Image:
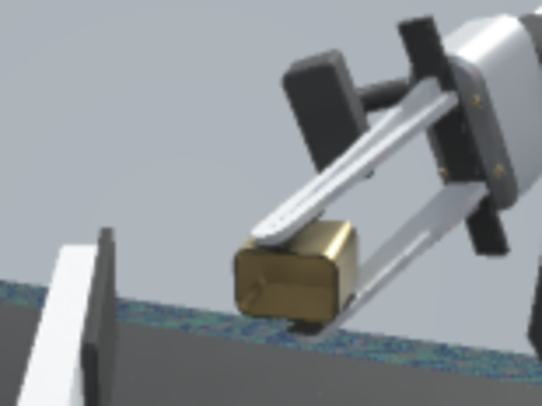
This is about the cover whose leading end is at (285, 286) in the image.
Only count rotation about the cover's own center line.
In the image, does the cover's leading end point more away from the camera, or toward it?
toward

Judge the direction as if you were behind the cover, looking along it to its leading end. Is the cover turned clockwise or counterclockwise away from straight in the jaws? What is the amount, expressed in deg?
18.3 deg counterclockwise

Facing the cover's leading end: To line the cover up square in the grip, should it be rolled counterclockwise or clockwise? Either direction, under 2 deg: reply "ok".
counterclockwise
